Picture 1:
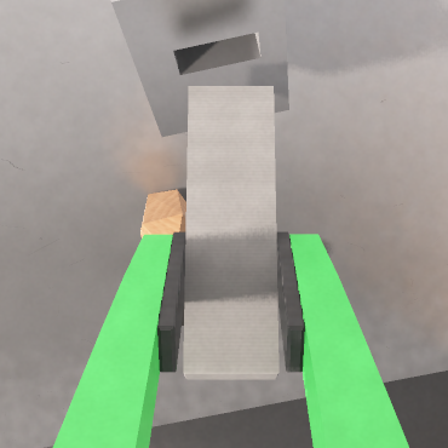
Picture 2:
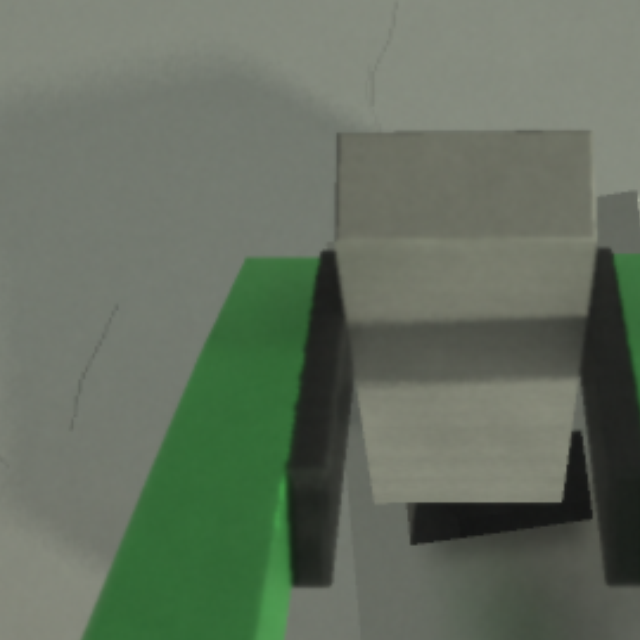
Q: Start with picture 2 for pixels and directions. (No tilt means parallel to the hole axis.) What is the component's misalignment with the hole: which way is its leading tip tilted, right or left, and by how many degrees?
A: Left, 11 degrees
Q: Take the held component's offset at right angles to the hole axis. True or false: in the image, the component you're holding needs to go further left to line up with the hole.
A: False
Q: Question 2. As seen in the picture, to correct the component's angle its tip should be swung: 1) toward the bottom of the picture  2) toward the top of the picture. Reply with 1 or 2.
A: 2
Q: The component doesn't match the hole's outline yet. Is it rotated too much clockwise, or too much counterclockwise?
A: It's rotated too much clockwise.
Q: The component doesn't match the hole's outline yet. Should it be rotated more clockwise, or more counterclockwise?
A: It should be rotated more counterclockwise.
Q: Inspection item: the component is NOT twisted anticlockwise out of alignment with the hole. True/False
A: True
